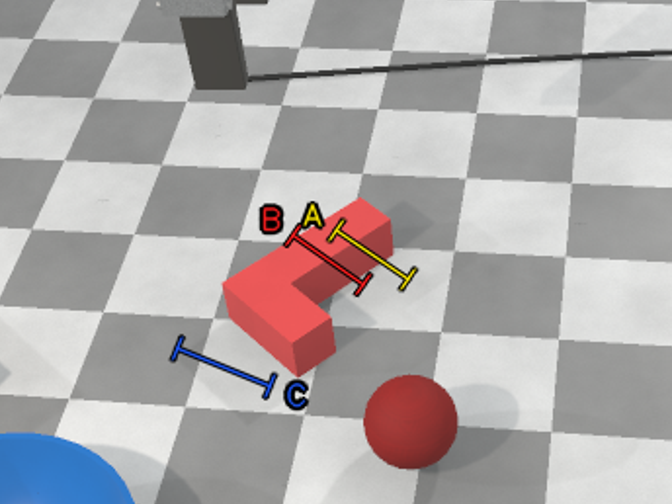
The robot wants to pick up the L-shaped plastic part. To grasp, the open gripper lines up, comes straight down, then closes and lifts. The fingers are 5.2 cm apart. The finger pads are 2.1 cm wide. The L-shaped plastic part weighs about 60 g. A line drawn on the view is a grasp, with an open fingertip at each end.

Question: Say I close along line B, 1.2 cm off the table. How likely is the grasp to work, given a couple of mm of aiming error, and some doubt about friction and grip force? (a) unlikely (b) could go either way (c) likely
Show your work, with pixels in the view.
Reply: Open fingertips: (292, 235) and (363, 284)
Way in: clear.
The fingers overlap it by 1.3 cm from their tips.
Width at the pads: 2.4 cm
Once gripped, the pads press on it head-on.
Weight: about 60 g
Center of mass: (306, 284), 2.0 cm horizontally from the middle of where it's gripped
The pads can hold that.
Answer: c
